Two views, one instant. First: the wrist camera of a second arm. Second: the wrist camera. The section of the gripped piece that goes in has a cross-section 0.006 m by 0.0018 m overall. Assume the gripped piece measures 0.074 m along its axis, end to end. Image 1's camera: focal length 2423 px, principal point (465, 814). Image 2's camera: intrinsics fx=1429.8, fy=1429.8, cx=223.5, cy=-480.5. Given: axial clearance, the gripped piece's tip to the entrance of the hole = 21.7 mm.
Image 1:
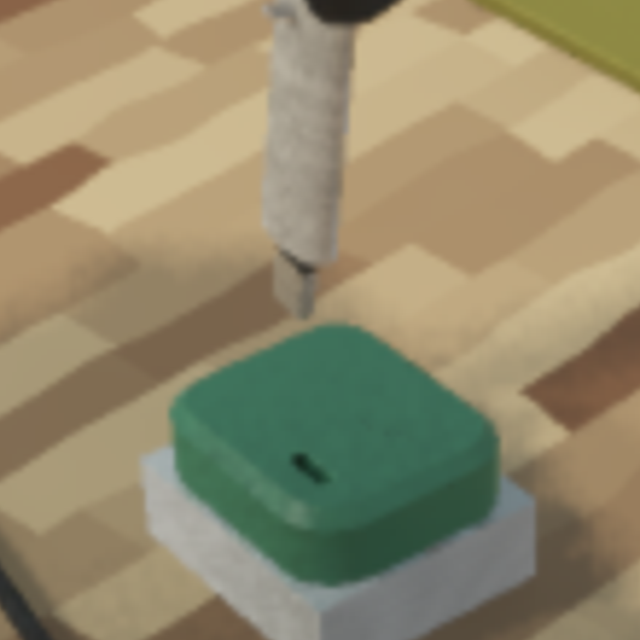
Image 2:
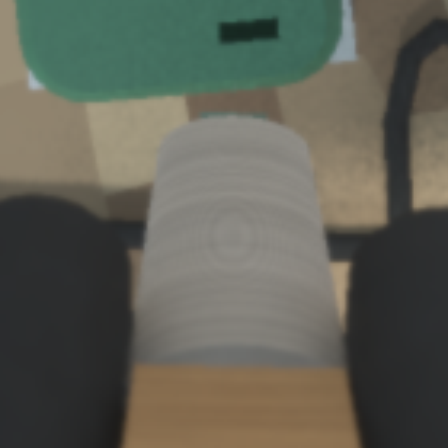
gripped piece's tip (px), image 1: (292, 307)
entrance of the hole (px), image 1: (312, 468)
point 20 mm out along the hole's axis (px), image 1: (302, 323)
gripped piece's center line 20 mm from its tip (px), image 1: (305, 141)
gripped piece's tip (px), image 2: (233, 122)
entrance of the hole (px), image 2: (248, 31)
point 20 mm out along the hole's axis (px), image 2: (245, 108)
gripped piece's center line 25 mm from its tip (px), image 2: (235, 221)
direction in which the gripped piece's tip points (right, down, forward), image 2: [0.00, 0.13, 0.99]
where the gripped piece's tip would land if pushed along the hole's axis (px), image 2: (238, 35)
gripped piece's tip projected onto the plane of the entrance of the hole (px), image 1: (303, 465)

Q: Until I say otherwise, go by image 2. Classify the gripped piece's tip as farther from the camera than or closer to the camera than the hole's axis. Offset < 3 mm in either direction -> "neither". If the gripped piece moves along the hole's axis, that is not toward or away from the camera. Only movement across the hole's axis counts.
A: neither

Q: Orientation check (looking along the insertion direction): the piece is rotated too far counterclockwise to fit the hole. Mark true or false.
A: False

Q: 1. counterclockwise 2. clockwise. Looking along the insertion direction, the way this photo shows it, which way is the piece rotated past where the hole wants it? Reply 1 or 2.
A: 2

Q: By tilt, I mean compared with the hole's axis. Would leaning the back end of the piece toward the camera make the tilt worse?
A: Yes

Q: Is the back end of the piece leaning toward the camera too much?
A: Yes

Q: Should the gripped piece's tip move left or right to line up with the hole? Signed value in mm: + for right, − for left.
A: 1

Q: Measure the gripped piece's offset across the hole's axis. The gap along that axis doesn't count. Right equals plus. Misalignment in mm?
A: -1 mm
